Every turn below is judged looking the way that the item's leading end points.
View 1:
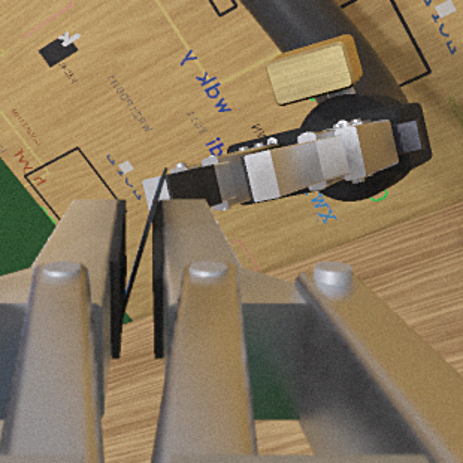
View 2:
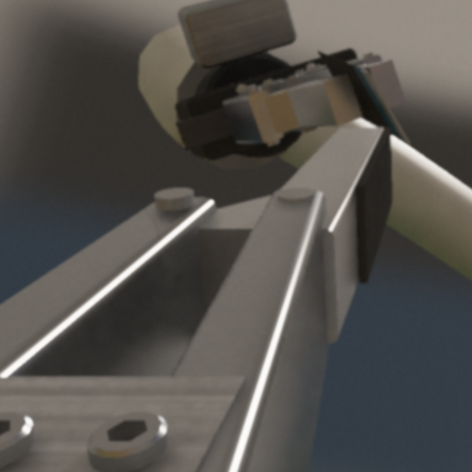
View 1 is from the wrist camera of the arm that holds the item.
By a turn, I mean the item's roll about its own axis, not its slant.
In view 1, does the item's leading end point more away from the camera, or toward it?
Away

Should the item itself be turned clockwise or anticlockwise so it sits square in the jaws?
Anticlockwise
